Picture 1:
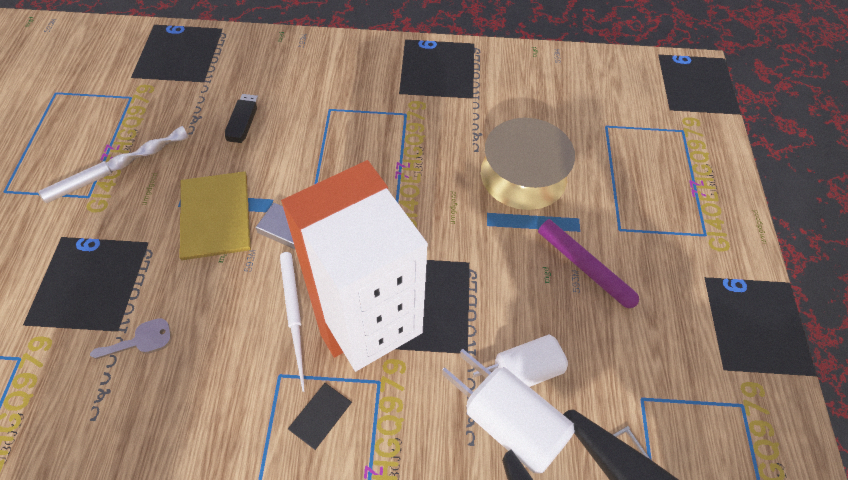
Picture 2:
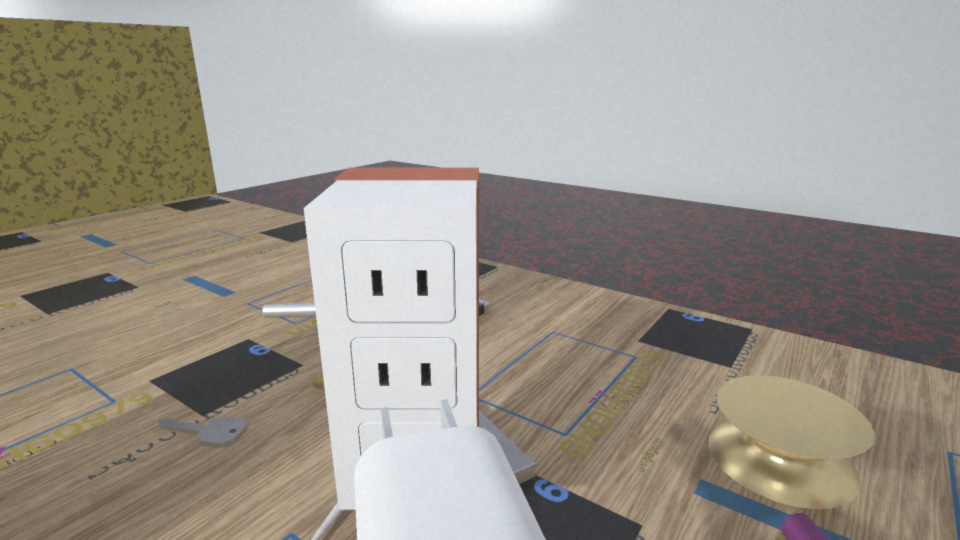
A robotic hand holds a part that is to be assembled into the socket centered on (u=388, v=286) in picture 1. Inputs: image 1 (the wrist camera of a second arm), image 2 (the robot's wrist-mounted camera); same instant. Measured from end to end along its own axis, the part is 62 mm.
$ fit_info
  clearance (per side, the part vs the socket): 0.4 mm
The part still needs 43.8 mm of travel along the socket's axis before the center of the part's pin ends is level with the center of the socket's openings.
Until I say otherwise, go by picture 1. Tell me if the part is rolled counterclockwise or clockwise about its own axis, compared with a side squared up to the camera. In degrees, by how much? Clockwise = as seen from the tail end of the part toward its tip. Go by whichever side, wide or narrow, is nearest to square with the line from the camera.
clockwise, 19°
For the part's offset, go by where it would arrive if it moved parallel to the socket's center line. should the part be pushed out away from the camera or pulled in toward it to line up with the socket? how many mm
pulled in toward the camera, 15 mm
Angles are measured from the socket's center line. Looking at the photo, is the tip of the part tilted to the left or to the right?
To the left.
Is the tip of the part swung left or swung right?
It's swung left.
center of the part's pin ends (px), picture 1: (452, 361)
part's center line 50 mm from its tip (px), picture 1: (536, 433)
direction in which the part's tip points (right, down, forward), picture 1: [-0.73, -0.56, 0.40]
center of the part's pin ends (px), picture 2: (414, 415)
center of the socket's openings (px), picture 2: (399, 283)
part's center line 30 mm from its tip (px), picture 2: (439, 512)
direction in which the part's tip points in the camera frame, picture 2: [-0.25, -0.29, 0.93]
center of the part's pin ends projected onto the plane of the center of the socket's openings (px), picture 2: (431, 324)
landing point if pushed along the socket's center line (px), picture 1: (403, 290)
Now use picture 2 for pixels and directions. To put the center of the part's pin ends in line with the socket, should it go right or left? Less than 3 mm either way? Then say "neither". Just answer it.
left
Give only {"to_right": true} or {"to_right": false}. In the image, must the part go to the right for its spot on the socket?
{"to_right": false}
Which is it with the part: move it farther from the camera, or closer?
Move it closer to the camera, 10 mm.
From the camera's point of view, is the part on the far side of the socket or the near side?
The far side
